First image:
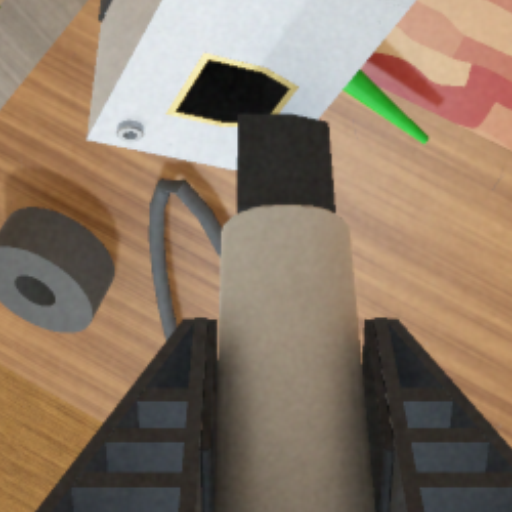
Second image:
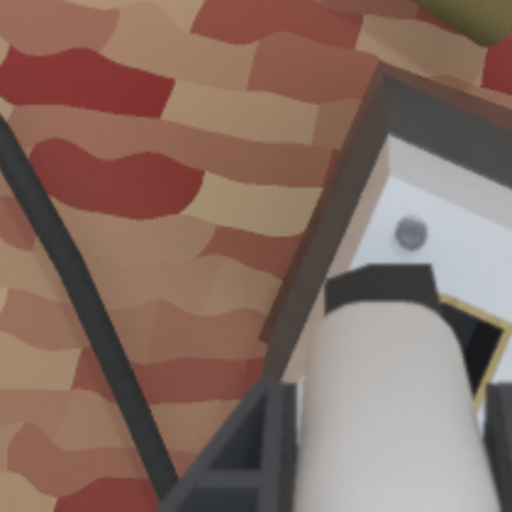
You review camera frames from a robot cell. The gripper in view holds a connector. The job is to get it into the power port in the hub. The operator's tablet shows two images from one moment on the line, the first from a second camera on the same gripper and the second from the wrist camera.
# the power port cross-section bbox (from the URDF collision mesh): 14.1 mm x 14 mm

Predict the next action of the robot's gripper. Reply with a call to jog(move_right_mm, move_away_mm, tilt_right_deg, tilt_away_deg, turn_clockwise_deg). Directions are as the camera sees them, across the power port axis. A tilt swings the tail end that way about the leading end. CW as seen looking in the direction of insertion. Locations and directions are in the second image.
jog(6.8, 6.9, -2, -1, 24)
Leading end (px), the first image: (282, 139)
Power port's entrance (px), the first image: (234, 96)
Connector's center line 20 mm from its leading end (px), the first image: (286, 265)
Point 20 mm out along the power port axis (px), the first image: (237, 219)
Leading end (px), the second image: (378, 316)
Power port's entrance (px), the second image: (433, 355)
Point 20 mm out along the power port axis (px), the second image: (442, 431)
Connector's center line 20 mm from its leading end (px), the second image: (384, 389)
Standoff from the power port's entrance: 3.5 mm
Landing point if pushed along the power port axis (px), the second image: (378, 305)
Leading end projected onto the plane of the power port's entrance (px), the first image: (281, 119)
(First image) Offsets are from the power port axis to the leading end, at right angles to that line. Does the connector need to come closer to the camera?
Yes.
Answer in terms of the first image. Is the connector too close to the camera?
No.
